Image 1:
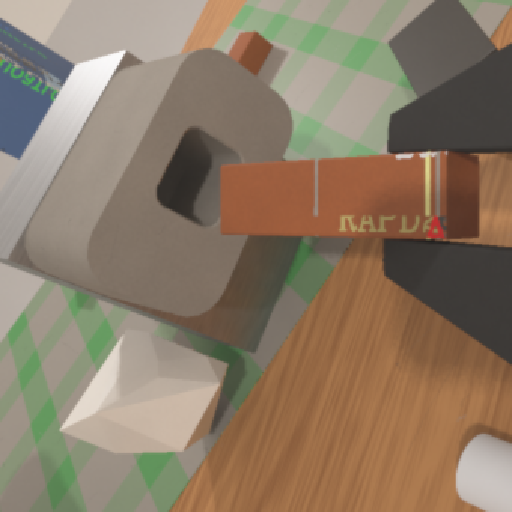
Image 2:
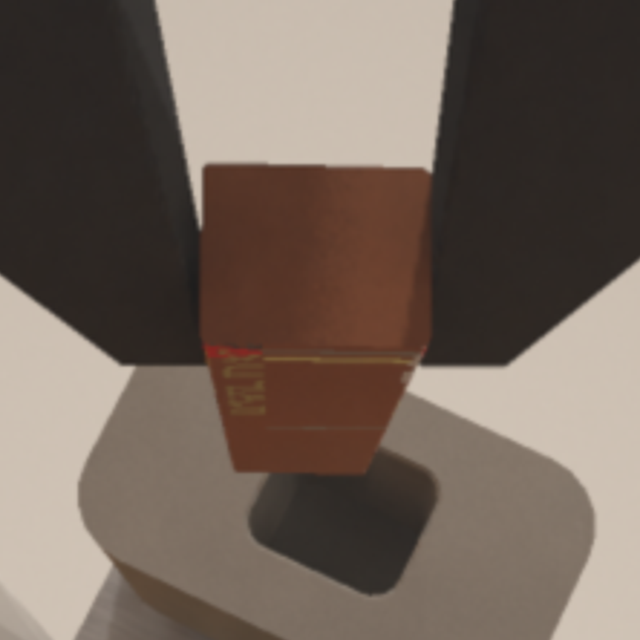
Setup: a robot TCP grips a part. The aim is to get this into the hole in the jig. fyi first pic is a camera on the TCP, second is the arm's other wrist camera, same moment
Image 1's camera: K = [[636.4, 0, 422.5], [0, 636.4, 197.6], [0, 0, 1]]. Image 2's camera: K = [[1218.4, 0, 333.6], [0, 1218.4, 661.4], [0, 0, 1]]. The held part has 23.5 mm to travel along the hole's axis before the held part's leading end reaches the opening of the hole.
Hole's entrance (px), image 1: (202,177)
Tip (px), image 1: (241,200)
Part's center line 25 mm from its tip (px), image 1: (326,198)
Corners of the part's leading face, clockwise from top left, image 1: (220,164), (262,168), (261,233), (220,234)
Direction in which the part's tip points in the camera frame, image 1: [-0.84, 0.02, 0.54]
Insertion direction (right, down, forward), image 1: [-0.76, -0.02, 0.65]
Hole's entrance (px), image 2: (343,507)
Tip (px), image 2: (300,420)
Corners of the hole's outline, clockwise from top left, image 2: (299,411), (447,481), (387,605), (237,533)
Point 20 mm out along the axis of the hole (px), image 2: (345,462)
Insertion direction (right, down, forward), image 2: [-0.01, 0.14, 0.99]
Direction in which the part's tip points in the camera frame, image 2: [-0.05, -0.01, 1.00]
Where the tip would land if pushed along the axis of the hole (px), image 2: (303,479)
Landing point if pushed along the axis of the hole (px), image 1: (188,198)
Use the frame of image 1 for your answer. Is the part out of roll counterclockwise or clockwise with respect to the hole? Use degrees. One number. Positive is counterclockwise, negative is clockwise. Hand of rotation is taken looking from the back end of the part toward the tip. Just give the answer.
26
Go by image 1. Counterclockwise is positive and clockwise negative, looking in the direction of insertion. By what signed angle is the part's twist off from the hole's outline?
+26°
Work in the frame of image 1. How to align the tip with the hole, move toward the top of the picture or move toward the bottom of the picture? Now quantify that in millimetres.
5 mm up
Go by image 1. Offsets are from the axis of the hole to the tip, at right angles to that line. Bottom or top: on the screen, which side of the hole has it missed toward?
bottom
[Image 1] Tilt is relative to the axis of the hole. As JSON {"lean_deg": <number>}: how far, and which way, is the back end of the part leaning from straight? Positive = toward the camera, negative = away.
{"lean_deg": -8}
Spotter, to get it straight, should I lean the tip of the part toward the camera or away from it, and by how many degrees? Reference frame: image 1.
Away from the camera, 8°
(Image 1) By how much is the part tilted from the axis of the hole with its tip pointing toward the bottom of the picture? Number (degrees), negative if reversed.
2
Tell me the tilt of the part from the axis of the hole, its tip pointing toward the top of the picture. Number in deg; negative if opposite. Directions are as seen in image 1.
-2
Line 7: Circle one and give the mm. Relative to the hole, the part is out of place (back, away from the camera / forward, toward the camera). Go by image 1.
Forward, toward the camera, 4 mm
